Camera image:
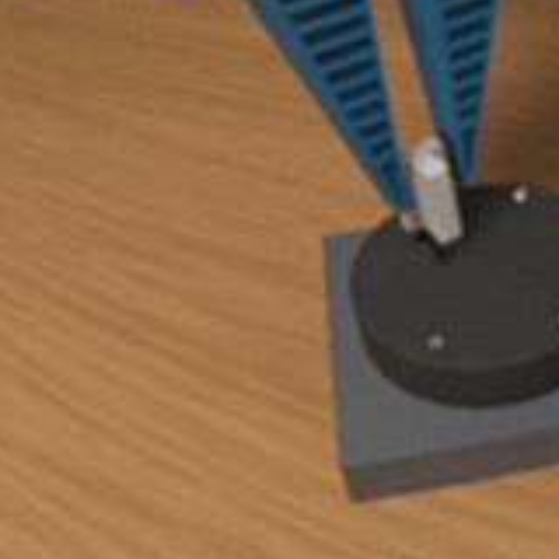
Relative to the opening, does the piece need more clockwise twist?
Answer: Yes.
